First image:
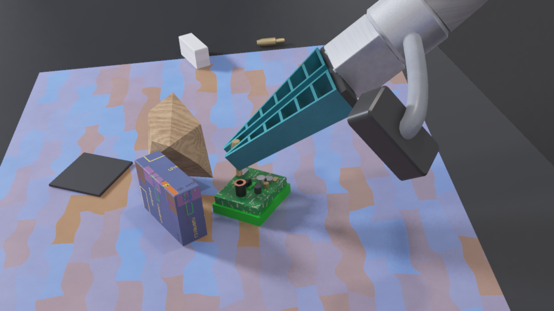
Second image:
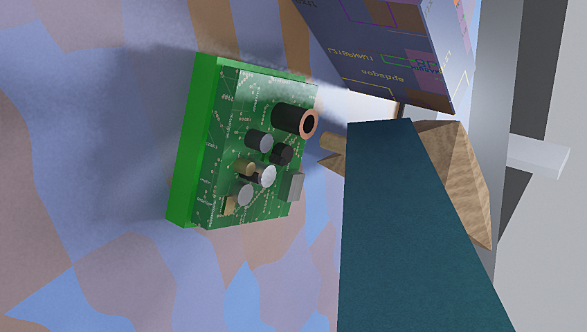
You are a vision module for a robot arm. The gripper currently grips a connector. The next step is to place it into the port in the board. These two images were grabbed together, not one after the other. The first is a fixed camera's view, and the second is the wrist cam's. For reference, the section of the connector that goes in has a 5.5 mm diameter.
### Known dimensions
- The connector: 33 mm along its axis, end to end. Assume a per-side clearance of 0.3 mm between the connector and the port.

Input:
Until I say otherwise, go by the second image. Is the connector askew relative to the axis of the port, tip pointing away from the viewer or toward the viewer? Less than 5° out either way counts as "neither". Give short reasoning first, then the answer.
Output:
Tip at (322, 138)
10 mm back along its center line: (349, 147)
If it were straight, that would be at (350, 147)
The difference has a component of 0.2 px toward the viewer
At about 1.53 px/mm, that's 0.2 / 1.53 = 0.1 mm
Its rear end leans asin(0.1 / 10) = 1° that way, so its tip points away from the viewer
Answer: neither
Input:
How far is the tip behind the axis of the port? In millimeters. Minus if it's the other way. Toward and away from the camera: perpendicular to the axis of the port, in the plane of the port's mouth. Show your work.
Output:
The second image: tip at (322, 138), port at (308, 124)
The first image: tip at (239, 174), port at (239, 182)
Let g be the gap along the axis, d the offset away from the second image's camera, and s the offset downward in the second image
s ≈ 3.2 mm
In the second image it looks 5.5 mm out along the axis: 0.84 g + 0.54 d - 0.01 s = 5.5
In the first image it looks 0.4 mm across the axis (right is positive): -0.73 d + 0.68 s = 0.4
Solving: g = 5.0 mm, d = 2.4 mm
Answer: 2.4
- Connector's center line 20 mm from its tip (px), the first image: (237, 154)
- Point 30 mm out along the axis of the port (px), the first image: (236, 152)
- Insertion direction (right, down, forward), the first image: [0.07, 0.83, 0.55]
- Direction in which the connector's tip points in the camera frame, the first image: [0.06, 0.83, 0.55]
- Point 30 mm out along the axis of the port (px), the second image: (395, 149)
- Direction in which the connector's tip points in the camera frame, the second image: [-0.78, -0.29, 0.55]
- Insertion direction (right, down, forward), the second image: [-0.79, -0.29, 0.54]
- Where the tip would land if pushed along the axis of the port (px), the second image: (309, 134)
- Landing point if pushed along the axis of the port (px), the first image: (240, 179)
